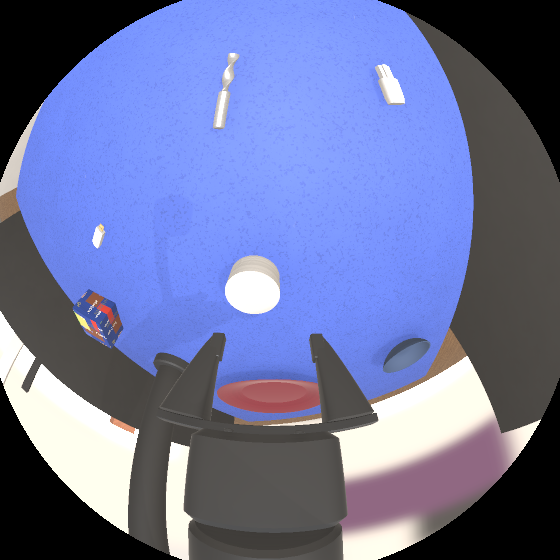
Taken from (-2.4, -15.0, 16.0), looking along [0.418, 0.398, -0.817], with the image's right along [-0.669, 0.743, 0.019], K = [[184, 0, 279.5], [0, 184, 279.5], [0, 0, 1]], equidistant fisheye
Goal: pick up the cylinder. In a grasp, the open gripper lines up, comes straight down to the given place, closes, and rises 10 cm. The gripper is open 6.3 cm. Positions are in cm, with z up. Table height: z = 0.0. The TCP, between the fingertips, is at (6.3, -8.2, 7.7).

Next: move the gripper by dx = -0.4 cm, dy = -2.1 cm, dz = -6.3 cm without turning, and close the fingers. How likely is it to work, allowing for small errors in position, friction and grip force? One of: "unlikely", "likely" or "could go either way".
could go either way

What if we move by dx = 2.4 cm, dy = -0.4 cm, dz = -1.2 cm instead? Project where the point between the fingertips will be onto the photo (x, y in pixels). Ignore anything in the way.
(246, 336)

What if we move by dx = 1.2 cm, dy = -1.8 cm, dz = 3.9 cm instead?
(231, 383)

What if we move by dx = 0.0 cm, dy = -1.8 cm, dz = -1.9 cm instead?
(249, 308)

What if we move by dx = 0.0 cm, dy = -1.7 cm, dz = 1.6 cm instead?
(246, 347)

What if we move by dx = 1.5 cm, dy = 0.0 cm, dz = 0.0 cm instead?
(255, 345)

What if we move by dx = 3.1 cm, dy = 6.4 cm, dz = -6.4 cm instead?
(293, 328)
